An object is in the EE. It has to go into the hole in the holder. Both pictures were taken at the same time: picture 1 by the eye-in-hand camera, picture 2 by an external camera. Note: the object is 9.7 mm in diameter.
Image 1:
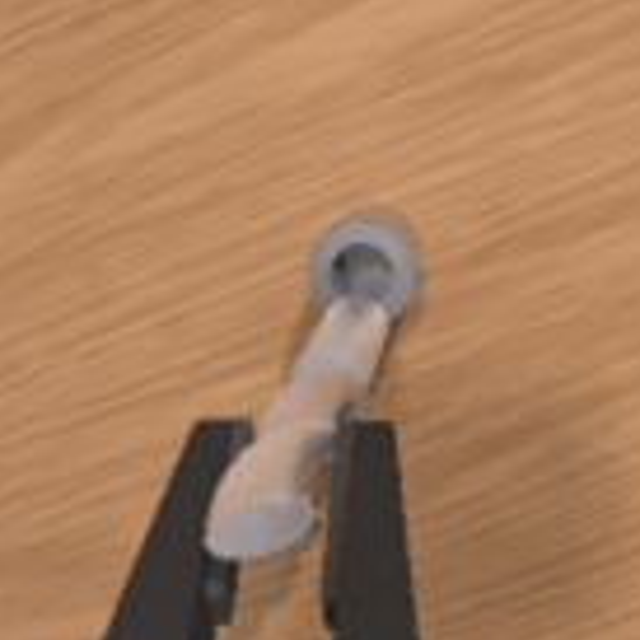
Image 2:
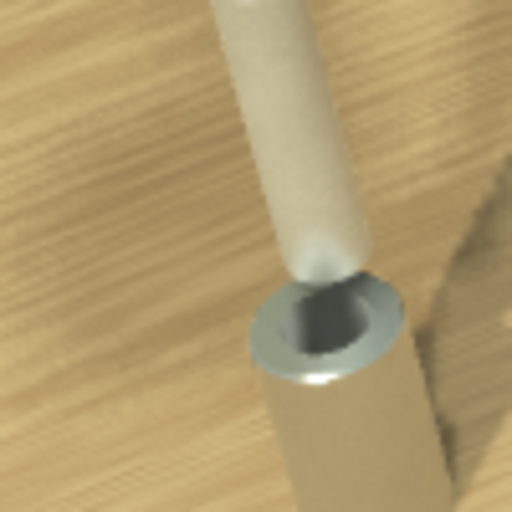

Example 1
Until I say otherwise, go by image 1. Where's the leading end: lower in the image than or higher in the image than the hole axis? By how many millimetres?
7.5 mm lower

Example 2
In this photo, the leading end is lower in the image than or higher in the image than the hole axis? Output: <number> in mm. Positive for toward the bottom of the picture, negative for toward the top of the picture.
7.5
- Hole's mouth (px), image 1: (361, 274)
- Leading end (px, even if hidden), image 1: (356, 325)
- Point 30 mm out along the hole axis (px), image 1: (342, 306)
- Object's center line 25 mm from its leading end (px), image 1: (340, 358)
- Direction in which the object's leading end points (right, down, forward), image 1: [0.00, -0.17, 0.98]
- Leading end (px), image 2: (330, 258)
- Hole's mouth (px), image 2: (325, 322)
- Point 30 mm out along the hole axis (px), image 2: (267, 113)
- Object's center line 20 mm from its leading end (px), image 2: (292, 121)
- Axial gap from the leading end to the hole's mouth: 2.1 mm
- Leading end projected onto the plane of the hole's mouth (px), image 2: (334, 273)
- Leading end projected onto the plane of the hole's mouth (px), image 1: (357, 322)
